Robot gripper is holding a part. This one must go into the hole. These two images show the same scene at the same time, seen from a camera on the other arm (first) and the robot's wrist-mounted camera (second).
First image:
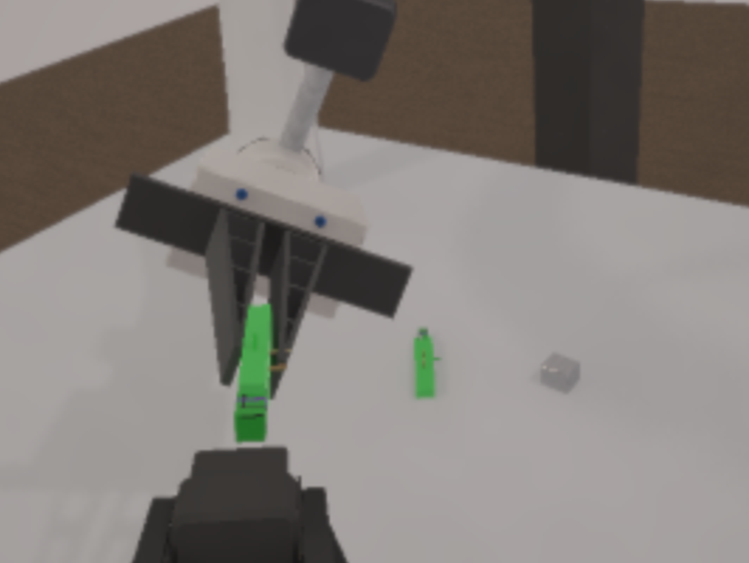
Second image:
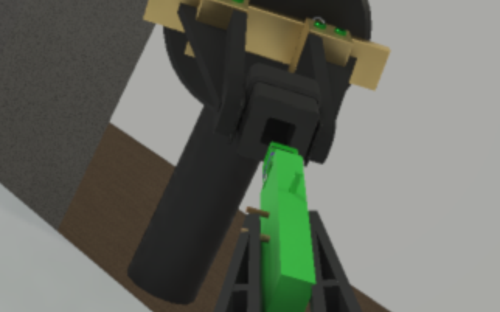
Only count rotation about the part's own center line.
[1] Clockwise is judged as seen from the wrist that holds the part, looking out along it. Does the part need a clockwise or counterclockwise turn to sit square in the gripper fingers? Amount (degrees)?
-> 21° counterclockwise
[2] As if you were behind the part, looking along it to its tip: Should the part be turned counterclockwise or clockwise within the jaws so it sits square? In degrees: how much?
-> 21° counterclockwise
